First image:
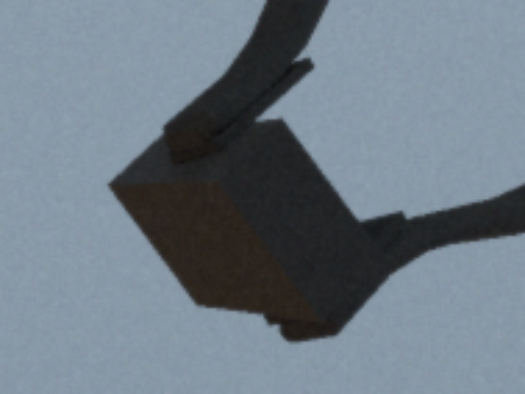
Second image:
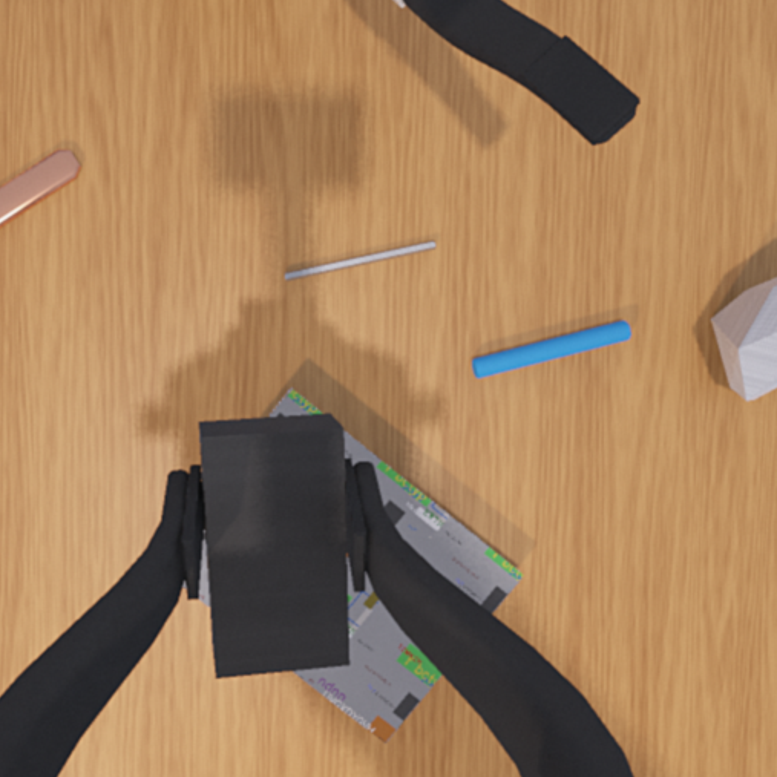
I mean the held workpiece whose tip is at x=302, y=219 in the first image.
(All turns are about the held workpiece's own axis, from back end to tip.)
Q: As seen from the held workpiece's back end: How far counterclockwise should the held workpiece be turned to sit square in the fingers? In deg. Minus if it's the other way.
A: 6

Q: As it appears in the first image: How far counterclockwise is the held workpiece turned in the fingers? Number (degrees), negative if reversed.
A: 6

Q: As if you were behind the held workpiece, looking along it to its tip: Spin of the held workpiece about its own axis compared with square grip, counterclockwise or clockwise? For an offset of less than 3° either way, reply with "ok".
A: Clockwise

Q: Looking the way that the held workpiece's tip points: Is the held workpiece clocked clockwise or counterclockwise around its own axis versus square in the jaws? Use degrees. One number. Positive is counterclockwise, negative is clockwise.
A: -6
